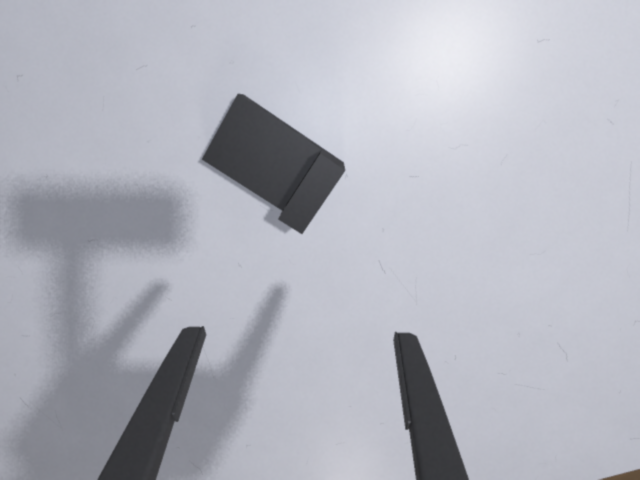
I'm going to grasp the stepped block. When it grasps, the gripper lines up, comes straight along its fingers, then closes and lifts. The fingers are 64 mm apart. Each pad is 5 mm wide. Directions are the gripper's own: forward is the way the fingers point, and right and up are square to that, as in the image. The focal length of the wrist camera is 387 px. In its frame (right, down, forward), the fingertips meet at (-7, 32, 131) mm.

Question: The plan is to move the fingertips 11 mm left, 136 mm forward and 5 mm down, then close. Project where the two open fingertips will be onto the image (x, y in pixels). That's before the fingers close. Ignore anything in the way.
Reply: (246, 159) and (349, 160)

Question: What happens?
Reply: It's held firmly, and lifts cleanly.

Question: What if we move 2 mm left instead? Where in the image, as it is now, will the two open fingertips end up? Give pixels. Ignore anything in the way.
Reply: (200, 330) and (388, 335)

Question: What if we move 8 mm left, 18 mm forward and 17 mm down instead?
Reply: (205, 320) and (364, 324)
